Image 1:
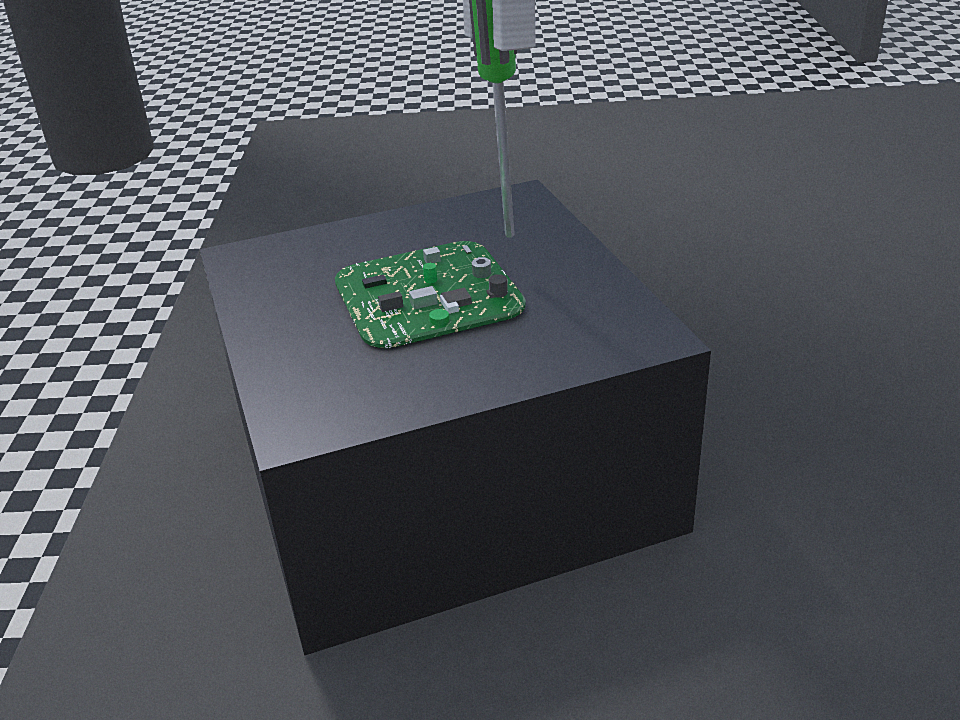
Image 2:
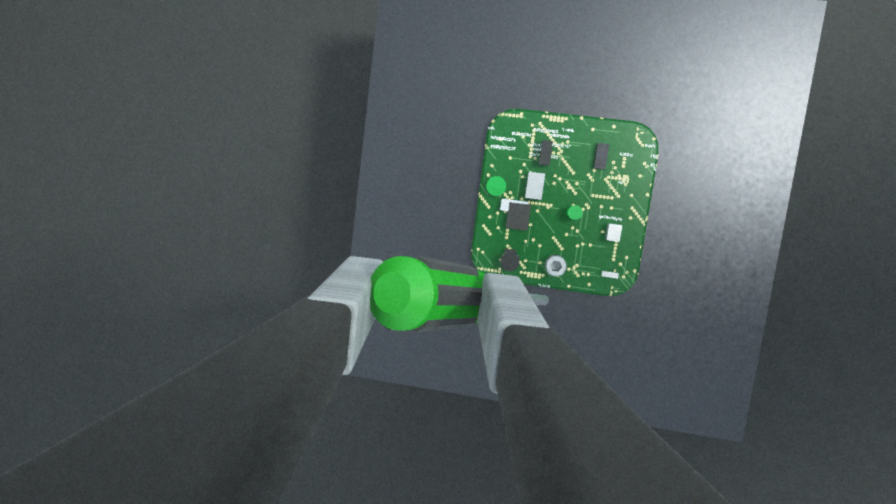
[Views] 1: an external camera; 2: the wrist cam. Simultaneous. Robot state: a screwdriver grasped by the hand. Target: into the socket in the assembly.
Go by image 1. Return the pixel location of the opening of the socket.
(481, 261)
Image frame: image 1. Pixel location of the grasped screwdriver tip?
(509, 234)
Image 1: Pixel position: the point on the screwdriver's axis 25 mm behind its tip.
(506, 190)
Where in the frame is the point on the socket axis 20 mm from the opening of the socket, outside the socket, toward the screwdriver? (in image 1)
(478, 218)
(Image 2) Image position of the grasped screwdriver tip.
(544, 300)
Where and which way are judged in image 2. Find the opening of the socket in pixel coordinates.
(556, 266)
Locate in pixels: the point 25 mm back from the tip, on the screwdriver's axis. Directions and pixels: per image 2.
(527, 299)
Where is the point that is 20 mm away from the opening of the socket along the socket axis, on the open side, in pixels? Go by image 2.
(559, 272)
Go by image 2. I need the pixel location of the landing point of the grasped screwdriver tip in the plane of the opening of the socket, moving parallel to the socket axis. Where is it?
(542, 295)
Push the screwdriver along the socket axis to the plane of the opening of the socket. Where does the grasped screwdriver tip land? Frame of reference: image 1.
(510, 259)
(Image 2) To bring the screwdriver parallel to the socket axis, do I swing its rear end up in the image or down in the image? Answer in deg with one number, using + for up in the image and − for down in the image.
-9.5
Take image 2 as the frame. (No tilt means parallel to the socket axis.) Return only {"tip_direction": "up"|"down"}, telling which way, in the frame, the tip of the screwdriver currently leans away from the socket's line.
{"tip_direction": "down"}
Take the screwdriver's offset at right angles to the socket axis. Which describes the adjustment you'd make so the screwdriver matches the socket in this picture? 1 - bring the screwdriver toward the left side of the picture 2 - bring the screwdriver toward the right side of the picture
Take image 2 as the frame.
2
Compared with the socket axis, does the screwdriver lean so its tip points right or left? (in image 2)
right
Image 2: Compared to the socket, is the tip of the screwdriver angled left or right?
Right.
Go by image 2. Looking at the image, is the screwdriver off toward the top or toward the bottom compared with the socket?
It's off toward the bottom of the image.
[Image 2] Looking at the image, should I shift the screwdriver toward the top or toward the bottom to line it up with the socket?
Shift it toward the top of the image.
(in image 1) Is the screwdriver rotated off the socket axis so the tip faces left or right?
right
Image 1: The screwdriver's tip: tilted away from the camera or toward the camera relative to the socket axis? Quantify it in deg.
away, 17.8 degrees
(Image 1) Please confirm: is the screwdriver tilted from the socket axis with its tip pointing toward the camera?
no
